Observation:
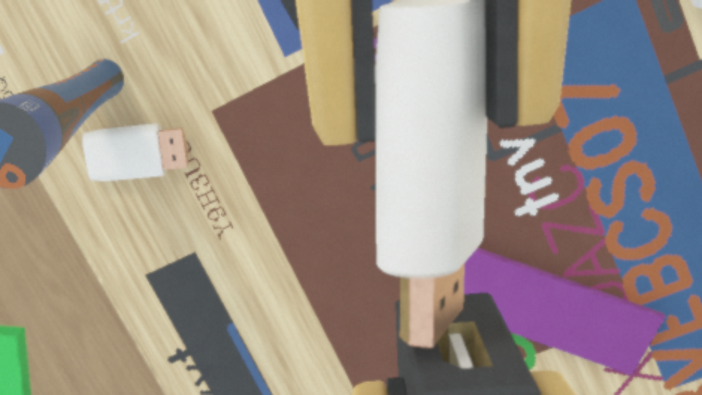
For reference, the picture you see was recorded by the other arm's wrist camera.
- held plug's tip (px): [430, 327]
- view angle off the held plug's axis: 70 degrees
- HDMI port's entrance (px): [460, 344]
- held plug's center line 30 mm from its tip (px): [434, 70]
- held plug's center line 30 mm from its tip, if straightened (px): [422, 71]
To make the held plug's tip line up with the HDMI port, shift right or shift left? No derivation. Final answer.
right
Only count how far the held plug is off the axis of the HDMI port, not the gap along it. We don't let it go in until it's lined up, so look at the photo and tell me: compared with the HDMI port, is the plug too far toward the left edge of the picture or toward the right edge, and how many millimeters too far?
Toward the left edge, 4 mm
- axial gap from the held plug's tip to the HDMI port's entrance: 2 mm
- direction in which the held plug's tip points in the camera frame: [0.07, 0.92, 0.38]
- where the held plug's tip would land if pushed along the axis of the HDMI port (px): [430, 345]
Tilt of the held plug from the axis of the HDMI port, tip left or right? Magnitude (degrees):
left, 2 degrees
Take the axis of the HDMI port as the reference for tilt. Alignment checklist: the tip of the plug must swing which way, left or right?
right
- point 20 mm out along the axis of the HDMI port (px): [457, 181]
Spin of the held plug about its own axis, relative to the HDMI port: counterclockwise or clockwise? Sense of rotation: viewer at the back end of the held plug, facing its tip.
clockwise
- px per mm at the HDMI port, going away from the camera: 3.1
